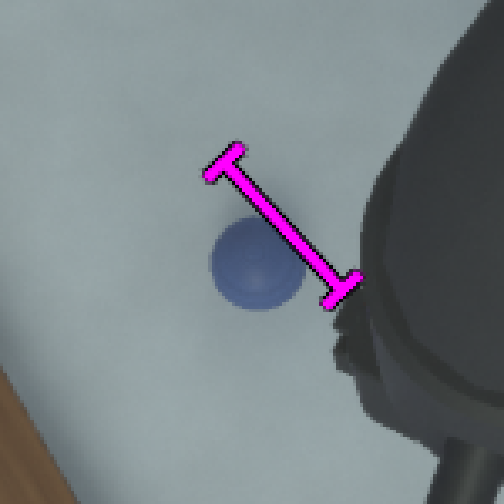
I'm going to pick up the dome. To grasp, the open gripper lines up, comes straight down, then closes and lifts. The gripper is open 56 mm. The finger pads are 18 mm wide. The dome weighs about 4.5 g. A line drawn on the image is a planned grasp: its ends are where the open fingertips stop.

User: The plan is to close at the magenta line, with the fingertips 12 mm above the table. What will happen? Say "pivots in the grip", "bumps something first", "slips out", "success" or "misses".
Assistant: slips out
